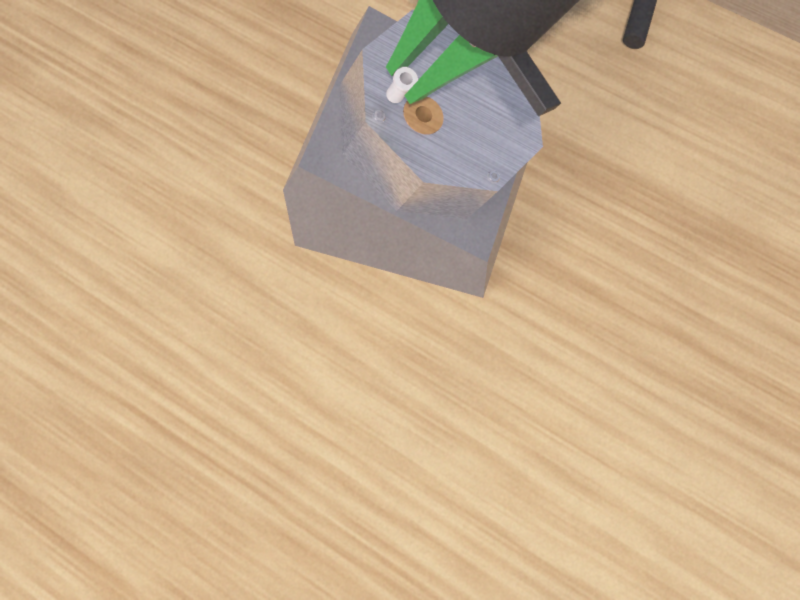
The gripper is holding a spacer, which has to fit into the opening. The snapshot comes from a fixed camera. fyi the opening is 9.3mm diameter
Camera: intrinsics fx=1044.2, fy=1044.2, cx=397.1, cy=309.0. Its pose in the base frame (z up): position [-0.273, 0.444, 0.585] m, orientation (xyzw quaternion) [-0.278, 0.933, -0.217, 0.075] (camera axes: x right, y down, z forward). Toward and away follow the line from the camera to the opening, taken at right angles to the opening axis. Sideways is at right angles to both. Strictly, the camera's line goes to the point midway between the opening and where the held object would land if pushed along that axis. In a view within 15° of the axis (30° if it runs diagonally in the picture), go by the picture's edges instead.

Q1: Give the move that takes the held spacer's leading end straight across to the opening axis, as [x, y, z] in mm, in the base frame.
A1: [-15.7, -8.1, -7.5]
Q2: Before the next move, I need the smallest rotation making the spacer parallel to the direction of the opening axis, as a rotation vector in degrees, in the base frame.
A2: [6, -1, 2]
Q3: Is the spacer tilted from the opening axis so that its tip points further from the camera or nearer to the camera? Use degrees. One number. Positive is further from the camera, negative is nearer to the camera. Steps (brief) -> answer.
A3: If it were straight, the spacer would be seen about 37° from end-on
It's seen about 30° from end-on
Its tail end leans 37 - 30 = 7° nearer to the camera, so its tip points further from the camera
So: 7
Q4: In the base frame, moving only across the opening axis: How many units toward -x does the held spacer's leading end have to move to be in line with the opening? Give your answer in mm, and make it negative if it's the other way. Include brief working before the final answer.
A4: Move to the right ≈ 17.5 mm, along [-0.92, -0.01, -0.39]
Move further from the camera ≈ 7.9 mm, along [0.05, -0.99, -0.09]
x: 17.5 × -0.92 + 7.9 × 0.05 = -15.7 mm
So: 15.7
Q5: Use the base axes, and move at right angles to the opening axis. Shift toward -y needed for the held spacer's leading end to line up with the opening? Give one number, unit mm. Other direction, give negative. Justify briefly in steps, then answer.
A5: Move to the right ≈ 17.5 mm, along [-0.92, -0.01, -0.39]
Move further from the camera ≈ 7.9 mm, along [0.05, -0.99, -0.09]
y: 17.5 × -0.01 + 7.9 × -0.99 = -8.0 mm
So: 8.0
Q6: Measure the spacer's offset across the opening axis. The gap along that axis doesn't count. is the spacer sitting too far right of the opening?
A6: no
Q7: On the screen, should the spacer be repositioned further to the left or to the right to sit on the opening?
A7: It should be repositioned further to the right.
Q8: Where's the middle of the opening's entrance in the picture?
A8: (423, 114)
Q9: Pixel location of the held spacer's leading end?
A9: (394, 94)
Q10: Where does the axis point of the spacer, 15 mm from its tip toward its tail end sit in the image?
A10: (403, 82)
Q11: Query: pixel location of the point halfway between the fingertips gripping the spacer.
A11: (402, 84)
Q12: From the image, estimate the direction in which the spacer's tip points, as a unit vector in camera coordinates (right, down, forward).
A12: [-0.29, 0.23, 0.93]
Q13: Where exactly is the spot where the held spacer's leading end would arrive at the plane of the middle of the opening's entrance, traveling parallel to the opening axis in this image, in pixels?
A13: (389, 102)
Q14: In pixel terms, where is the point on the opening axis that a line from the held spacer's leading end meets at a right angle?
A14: (429, 106)
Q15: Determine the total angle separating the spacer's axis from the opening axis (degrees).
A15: 7°
